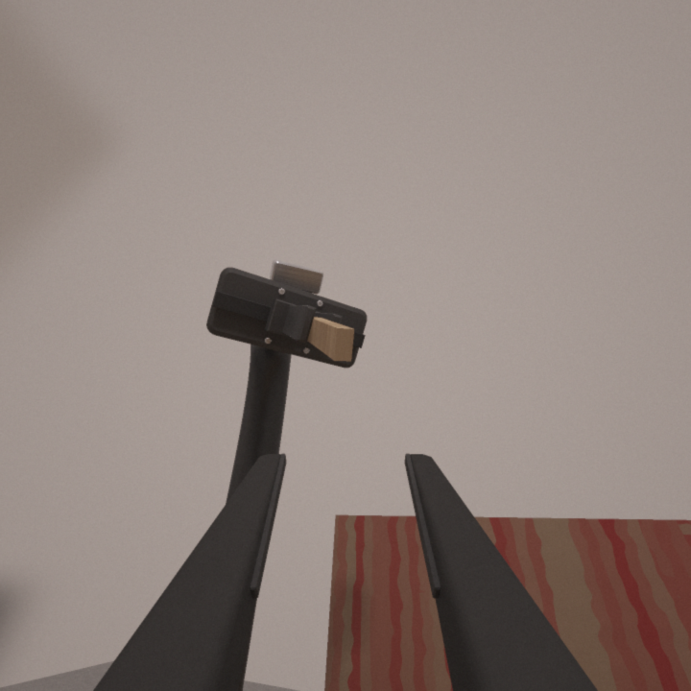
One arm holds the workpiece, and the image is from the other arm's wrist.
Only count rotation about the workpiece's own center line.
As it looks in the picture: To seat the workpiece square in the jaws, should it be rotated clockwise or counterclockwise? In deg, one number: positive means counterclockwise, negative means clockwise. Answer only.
-12
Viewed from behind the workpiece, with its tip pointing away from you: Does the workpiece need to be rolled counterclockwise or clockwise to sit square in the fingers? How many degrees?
12° counterclockwise
